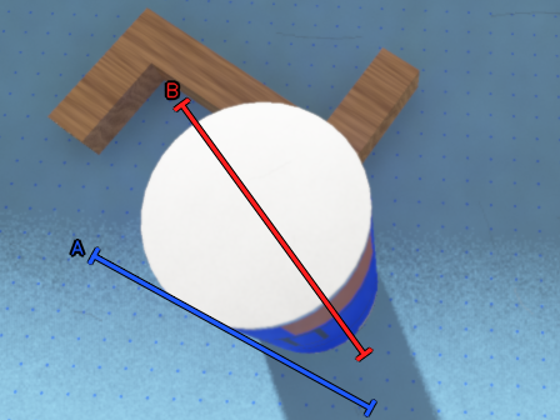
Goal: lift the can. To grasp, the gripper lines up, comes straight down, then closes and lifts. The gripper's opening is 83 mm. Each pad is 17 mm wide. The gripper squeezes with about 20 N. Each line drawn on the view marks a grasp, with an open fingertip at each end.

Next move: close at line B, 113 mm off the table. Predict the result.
It's held firmly, and lifts cleanly.
